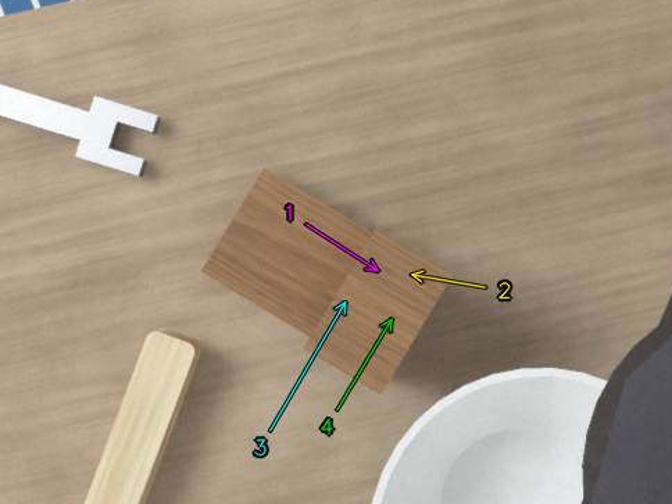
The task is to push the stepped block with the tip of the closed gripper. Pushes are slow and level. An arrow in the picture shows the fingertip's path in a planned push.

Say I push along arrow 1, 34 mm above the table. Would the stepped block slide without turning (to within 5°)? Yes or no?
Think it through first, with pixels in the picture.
The push goes from (305, 224) to (377, 270).
In the picture, it goes mostly right.
The center of mass is at (349, 290).
The push's line passes above the center of mass.
Pushing right, above the center of mass, turns it clockwise.
Answer: No
